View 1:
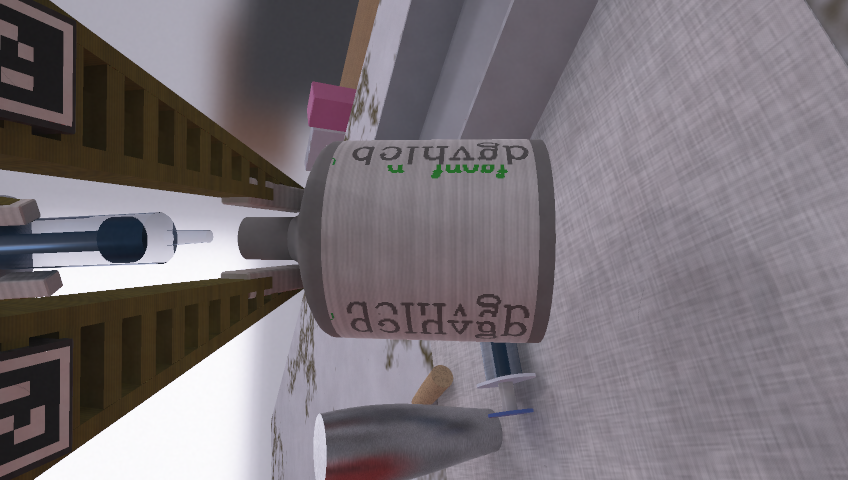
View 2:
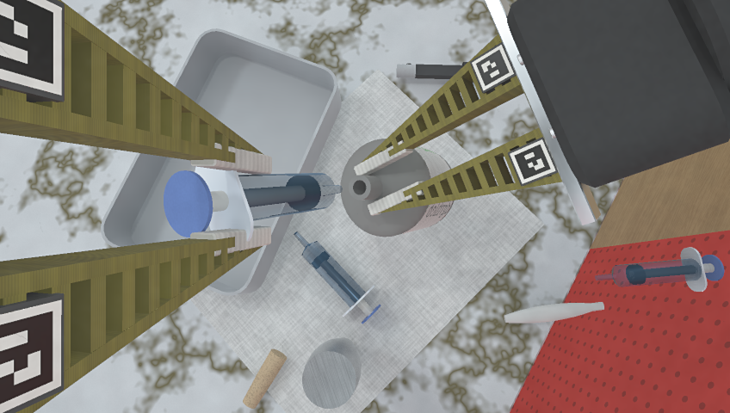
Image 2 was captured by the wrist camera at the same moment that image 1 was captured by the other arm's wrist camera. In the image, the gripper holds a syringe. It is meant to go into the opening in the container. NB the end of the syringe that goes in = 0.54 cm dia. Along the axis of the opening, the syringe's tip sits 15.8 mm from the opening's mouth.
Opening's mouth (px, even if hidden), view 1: (248, 238)
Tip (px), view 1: (209, 236)
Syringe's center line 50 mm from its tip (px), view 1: (78, 241)
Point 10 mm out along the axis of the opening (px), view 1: (219, 237)
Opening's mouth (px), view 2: (359, 187)
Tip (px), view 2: (339, 189)
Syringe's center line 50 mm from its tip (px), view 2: (278, 195)
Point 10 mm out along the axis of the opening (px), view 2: (351, 187)
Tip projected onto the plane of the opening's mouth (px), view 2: (353, 189)
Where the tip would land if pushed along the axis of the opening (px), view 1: (253, 236)
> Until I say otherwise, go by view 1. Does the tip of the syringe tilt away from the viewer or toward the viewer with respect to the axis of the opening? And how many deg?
Toward, 2°
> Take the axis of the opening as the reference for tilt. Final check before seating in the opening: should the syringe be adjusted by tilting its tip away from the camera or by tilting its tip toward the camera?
It should be adjusted by tilting its tip 2° away from the camera.
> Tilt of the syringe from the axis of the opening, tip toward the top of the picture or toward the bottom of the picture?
Up
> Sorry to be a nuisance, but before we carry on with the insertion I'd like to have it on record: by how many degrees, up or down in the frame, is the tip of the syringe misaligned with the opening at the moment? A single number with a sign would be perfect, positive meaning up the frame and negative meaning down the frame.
+3°
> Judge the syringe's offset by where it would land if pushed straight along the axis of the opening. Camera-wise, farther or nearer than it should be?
Farther
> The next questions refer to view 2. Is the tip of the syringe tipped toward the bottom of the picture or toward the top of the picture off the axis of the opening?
Up
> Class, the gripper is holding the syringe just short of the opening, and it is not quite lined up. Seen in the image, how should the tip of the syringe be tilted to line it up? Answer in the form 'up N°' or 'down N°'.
down 3°
